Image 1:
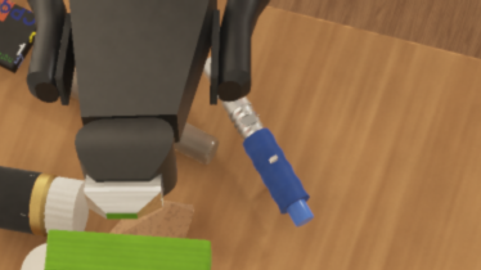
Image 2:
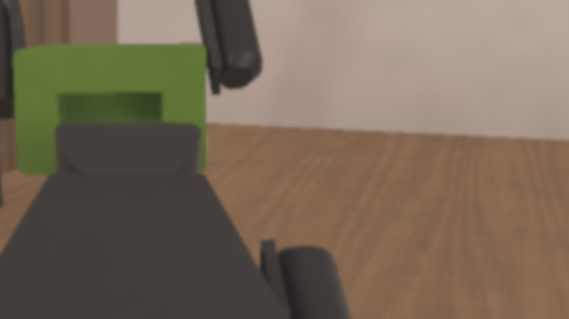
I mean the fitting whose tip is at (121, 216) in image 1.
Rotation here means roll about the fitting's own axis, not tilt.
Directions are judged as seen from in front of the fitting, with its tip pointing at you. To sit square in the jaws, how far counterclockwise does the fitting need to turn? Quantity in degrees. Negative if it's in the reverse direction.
-2
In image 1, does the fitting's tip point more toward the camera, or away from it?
Toward
